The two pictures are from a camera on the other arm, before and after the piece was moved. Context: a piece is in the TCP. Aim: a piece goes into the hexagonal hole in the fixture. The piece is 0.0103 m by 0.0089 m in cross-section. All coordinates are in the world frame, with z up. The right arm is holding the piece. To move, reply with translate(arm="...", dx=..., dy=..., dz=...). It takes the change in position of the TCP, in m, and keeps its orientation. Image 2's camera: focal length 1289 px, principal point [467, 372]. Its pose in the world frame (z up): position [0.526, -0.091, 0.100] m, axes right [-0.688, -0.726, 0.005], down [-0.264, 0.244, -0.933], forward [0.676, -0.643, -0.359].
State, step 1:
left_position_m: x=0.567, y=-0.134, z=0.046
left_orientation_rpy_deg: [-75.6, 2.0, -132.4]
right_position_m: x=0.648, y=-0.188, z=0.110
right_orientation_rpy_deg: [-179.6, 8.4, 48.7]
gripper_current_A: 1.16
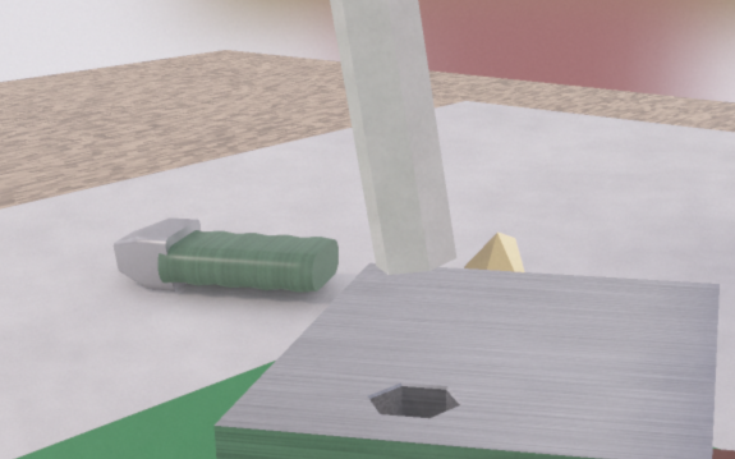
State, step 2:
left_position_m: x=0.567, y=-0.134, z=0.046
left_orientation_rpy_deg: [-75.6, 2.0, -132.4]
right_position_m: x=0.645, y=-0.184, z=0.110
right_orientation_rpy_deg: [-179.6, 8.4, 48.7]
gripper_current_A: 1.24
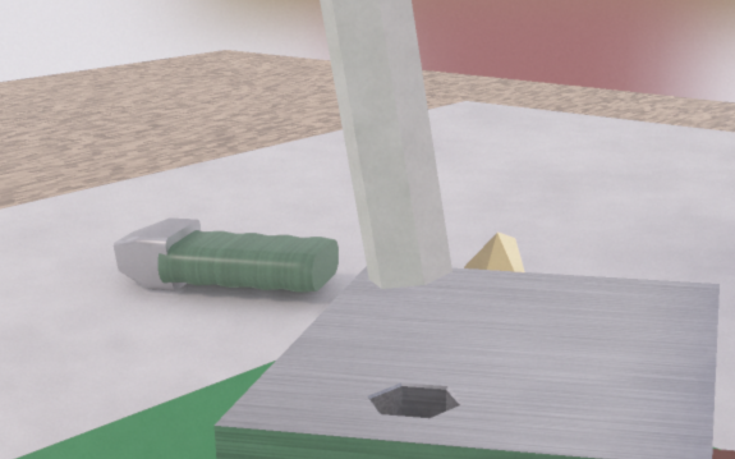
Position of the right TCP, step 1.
x=0.648, y=-0.188, z=0.110
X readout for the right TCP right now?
0.645 m
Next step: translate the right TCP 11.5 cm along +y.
translate(arm="right", dx=0.000, dy=0.115, dz=0.000)
